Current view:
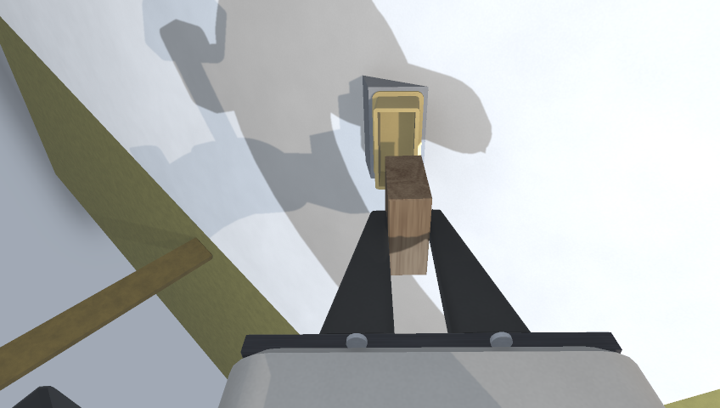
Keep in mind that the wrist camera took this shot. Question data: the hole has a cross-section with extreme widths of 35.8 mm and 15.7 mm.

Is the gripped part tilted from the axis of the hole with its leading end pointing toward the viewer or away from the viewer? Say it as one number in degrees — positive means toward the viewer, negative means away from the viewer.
0
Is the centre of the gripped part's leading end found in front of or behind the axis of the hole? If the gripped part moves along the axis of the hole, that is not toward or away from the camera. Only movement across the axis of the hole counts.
Behind
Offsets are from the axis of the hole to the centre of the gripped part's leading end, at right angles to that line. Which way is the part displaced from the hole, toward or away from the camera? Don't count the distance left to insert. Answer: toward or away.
away
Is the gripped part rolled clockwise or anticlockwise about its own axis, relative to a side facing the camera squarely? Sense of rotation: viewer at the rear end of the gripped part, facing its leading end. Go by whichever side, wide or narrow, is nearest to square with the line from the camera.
Clockwise
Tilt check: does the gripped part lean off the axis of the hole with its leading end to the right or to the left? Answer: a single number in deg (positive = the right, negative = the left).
-5
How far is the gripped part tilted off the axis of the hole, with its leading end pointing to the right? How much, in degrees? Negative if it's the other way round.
-5
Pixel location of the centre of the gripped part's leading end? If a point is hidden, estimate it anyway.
(402, 191)
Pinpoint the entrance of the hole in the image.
(395, 151)
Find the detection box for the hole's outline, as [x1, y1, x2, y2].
[377, 112, 415, 187]
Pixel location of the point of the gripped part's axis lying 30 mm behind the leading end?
(407, 233)
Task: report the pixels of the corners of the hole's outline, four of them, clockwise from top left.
(377, 112), (415, 112), (412, 187), (378, 186)
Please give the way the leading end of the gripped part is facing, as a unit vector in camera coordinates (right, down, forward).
[0.02, -0.55, 0.84]
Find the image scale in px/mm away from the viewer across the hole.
2.1
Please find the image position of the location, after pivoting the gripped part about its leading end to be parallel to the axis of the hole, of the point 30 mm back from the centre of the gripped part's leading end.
(400, 233)
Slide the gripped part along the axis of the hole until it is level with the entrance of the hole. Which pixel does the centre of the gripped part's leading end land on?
(402, 180)
